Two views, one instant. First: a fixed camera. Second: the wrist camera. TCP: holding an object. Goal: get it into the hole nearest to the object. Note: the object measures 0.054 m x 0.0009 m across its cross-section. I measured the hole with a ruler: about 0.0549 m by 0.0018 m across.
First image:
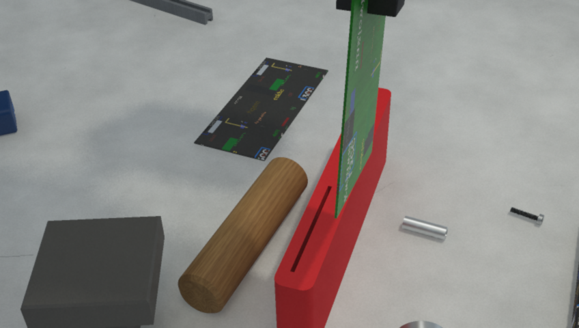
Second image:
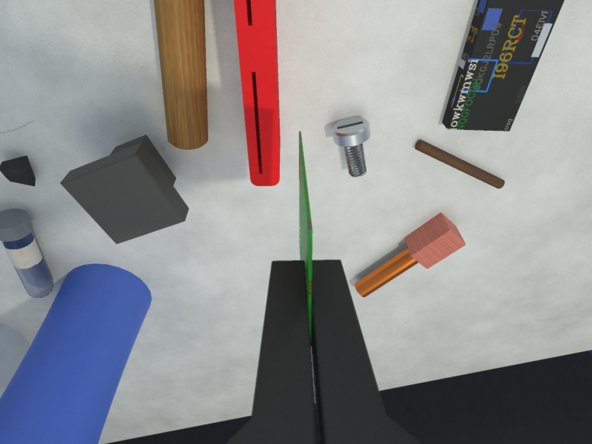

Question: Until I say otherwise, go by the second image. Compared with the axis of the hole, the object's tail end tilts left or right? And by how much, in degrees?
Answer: Left, 0.8°

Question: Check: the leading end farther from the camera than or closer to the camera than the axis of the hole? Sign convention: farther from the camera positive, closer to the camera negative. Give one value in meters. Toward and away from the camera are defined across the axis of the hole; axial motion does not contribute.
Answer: 0.0110

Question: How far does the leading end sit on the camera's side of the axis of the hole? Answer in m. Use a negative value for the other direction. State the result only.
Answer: -0.0110

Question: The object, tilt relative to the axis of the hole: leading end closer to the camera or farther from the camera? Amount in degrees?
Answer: Farther, 11.3°

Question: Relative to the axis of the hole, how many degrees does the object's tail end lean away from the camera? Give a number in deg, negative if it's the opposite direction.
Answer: -11.3
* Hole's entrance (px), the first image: [312, 226]
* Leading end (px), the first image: [354, 182]
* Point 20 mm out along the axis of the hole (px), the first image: [312, 191]
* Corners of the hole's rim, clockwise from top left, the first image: [327, 186], [331, 187], [294, 271], [290, 270]
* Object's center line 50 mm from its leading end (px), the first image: [366, 55]
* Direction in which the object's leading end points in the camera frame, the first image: [-0.04, 0.88, 0.47]
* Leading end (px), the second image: [300, 191]
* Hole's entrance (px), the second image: [257, 127]
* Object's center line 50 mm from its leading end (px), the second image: [304, 249]
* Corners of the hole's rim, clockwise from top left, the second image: [251, 73], [255, 73], [262, 172], [259, 172]
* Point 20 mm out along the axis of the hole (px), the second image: [255, 146]
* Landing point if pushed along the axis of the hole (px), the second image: [297, 148]
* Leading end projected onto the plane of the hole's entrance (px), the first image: [351, 256]

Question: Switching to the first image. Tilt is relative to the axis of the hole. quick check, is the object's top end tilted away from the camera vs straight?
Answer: yes

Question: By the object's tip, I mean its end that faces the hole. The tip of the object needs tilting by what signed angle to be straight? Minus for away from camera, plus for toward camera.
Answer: -11.0°
